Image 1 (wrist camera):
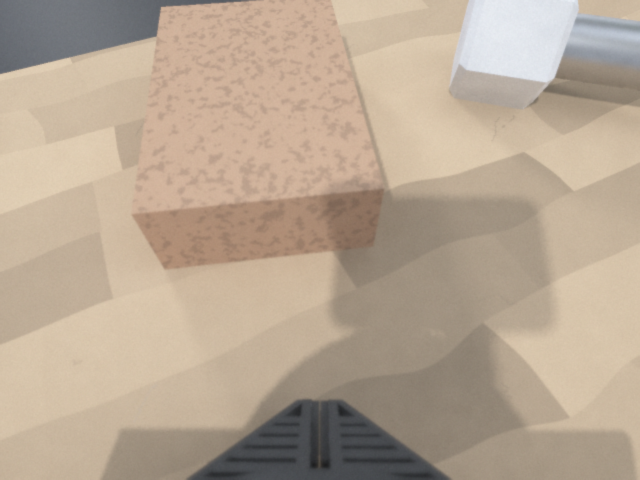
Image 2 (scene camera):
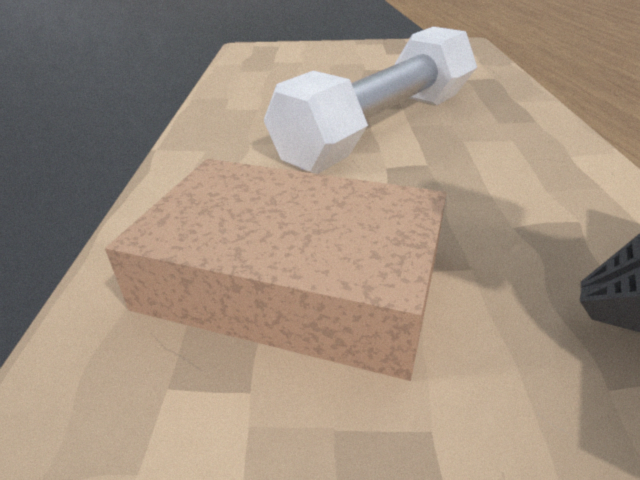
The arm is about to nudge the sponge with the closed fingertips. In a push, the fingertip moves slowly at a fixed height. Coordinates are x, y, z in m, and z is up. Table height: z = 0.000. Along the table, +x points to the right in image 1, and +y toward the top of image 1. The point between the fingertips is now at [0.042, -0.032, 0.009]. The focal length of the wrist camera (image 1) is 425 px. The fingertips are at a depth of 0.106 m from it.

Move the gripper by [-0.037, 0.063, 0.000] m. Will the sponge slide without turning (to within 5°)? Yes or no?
No

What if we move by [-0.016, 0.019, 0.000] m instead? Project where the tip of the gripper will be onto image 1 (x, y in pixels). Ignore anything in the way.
[262, 340]

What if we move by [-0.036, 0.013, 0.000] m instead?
[186, 361]

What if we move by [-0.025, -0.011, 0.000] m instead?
[211, 465]

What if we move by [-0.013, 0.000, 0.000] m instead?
[266, 414]

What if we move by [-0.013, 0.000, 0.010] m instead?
[264, 405]

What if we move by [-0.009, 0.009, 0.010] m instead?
[280, 364]
